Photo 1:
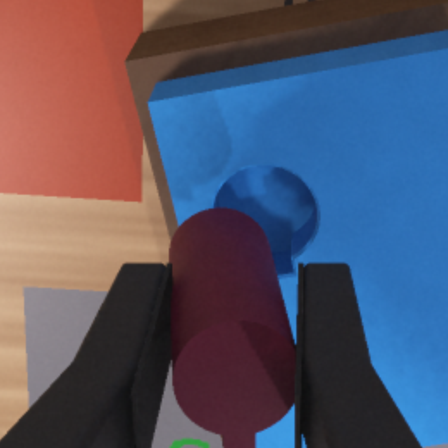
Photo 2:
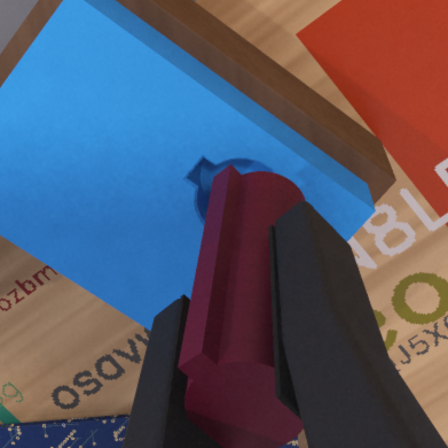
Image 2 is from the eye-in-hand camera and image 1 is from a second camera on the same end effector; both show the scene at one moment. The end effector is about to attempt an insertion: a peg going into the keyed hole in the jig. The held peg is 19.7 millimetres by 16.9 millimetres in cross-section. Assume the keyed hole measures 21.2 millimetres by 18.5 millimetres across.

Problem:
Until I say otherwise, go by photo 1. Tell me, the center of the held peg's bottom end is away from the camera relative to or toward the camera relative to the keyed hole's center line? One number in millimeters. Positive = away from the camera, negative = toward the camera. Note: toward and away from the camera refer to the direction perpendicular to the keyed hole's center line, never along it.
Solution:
+2.5
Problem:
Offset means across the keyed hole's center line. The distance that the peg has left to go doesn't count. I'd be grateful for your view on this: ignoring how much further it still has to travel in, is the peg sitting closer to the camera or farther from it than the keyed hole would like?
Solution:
farther
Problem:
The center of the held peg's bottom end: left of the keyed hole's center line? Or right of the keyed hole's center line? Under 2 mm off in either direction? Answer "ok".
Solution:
Left
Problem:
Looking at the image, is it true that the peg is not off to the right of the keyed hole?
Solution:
Yes
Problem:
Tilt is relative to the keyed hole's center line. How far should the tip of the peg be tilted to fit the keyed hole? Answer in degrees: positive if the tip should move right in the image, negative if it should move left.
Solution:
+7°
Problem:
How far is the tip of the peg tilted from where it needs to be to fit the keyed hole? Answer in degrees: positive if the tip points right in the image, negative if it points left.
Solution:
-7°
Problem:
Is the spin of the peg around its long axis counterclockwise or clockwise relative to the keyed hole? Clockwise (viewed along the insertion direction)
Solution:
Clockwise
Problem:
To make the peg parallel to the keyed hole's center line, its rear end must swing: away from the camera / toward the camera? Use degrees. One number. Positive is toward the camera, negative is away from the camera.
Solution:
-4
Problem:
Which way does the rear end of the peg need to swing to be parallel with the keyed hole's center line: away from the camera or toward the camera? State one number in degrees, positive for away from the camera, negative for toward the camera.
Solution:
+4
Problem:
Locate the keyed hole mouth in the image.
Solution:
(264, 216)
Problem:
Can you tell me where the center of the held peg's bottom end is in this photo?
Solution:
(219, 256)
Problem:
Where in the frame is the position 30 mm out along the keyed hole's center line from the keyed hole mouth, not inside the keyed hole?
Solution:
(257, 289)
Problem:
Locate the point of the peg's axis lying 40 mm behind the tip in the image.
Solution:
(235, 361)
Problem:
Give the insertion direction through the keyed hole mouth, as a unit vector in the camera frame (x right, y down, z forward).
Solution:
[0.00, -0.44, 0.90]
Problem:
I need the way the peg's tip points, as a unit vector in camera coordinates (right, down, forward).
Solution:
[-0.13, -0.39, 0.91]
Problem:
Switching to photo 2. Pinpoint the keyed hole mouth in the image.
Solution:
(240, 200)
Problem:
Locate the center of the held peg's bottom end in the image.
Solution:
(262, 209)
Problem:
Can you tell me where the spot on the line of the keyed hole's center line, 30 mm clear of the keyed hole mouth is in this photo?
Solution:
(238, 285)
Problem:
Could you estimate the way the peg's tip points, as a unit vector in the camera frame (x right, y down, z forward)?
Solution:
[0.06, -0.41, 0.91]
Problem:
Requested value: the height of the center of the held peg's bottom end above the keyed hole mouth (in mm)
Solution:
14.1 mm
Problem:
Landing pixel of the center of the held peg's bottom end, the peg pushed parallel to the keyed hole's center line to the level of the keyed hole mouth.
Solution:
(261, 175)
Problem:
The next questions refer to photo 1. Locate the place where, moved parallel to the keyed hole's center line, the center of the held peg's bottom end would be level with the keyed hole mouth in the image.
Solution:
(225, 223)
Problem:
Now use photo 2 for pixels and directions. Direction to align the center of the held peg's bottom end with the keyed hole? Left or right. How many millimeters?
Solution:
Left, 4.2 mm
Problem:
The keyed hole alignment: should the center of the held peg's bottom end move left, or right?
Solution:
Left
